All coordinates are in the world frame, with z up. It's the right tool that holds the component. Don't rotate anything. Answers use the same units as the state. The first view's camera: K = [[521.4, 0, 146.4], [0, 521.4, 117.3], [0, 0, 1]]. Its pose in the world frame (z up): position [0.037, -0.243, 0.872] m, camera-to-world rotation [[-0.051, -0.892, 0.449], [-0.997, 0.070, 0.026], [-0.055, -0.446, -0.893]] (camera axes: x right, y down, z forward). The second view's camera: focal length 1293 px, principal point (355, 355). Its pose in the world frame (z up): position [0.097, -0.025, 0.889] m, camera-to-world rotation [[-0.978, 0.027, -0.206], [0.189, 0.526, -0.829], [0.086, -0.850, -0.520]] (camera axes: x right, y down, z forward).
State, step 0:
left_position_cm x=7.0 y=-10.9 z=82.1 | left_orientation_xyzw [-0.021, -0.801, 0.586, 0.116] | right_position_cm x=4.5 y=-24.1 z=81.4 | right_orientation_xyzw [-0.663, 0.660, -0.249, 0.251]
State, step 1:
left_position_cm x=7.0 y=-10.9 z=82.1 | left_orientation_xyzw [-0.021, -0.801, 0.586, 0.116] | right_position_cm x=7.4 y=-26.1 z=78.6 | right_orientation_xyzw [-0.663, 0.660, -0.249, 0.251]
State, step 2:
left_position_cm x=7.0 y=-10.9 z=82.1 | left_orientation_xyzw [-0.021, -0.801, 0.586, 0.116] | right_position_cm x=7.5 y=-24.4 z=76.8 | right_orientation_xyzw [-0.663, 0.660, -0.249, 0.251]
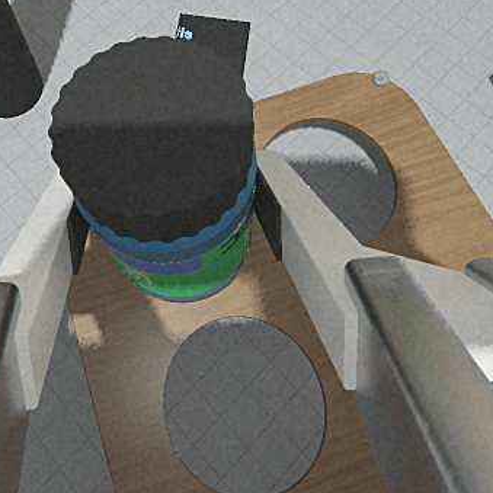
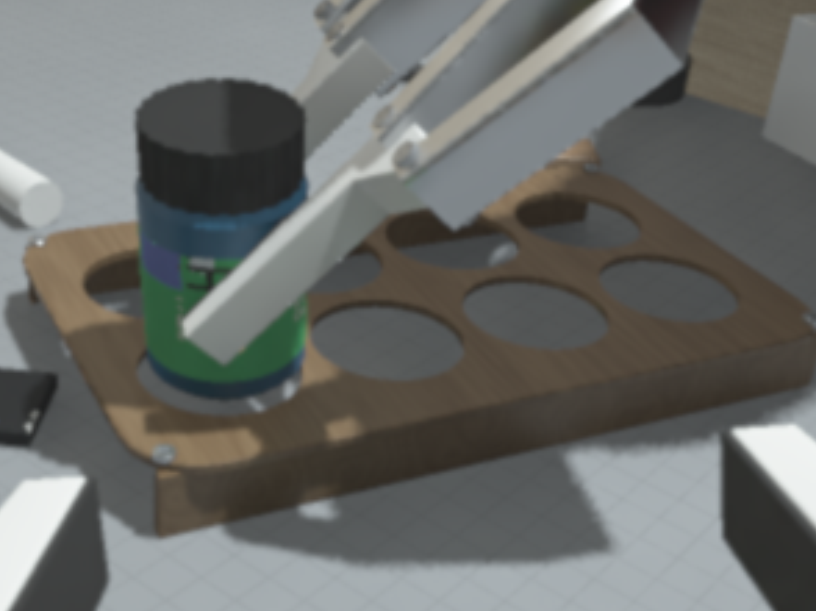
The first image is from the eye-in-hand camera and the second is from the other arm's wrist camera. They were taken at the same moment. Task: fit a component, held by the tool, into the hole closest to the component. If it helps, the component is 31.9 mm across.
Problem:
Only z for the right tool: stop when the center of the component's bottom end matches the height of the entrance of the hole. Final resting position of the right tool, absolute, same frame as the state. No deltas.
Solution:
x=7.5 y=-24.4 z=76.6
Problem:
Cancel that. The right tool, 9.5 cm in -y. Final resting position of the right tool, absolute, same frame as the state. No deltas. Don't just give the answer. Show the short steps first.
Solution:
Now at x=7.5 y=-24.4 z=76.8
Move by x=0.0 y=-9.5 z=0.0
x: 7.5 + 0.0 = 7.5
y: -24.4 - 9.5 = -33.9
z: 76.8 + 0.0 = 76.8
Answer: x=7.5 y=-33.9 z=76.8
